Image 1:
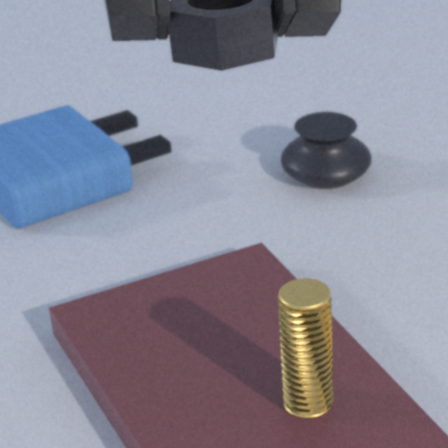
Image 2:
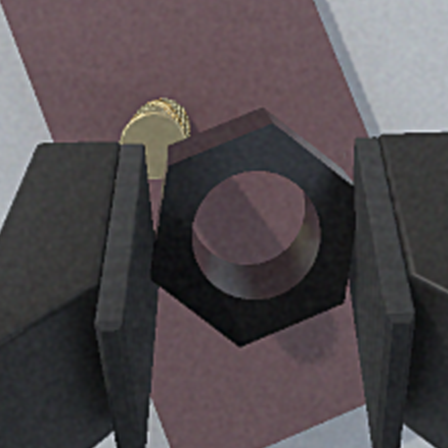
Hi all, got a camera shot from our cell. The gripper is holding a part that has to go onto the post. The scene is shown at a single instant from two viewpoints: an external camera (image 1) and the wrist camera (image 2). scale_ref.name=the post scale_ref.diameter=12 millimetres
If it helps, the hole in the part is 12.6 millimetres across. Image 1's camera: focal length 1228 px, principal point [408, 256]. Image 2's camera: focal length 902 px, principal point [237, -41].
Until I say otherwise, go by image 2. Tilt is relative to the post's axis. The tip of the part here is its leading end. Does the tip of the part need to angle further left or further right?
Further right
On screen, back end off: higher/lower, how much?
Lower, 4.5°
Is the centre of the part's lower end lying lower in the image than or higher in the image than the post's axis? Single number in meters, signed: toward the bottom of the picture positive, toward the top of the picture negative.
-0.0005
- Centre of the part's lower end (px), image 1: [226, 50]
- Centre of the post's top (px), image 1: [304, 292]
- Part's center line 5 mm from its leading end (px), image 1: [223, 25]
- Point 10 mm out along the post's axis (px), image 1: [303, 254]
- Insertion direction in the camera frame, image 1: [-0.02, 0.83, 0.55]
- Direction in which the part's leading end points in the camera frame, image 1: [0.03, 0.87, 0.49]
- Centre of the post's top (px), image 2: [153, 145]
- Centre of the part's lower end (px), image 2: [247, 207]
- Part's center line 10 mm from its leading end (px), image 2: [256, 234]
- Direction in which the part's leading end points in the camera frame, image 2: [-0.07, 0.01, 1.00]
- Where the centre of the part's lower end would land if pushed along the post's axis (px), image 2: [231, 142]
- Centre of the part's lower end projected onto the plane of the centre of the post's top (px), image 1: [243, 299]
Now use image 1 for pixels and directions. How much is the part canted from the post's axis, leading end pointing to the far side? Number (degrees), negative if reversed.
-4.3
